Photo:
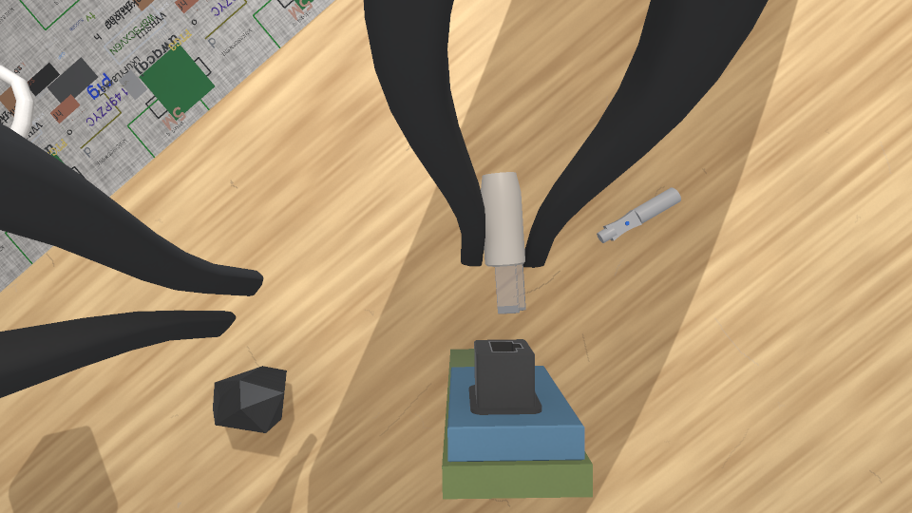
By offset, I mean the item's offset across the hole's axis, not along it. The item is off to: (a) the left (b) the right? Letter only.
b

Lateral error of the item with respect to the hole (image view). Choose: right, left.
Right

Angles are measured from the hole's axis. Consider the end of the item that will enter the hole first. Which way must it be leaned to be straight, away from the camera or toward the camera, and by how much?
Toward the camera, 2.9°

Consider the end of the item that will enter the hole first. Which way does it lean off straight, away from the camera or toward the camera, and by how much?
Away from the camera, 2.9°

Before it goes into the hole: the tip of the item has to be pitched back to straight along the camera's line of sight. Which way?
Toward the lens

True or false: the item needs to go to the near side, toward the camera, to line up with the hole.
True

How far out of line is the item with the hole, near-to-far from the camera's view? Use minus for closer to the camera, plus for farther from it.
+3 mm

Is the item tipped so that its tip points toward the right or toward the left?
Its tip points toward the right.

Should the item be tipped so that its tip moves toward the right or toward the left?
Its tip should move toward the left.
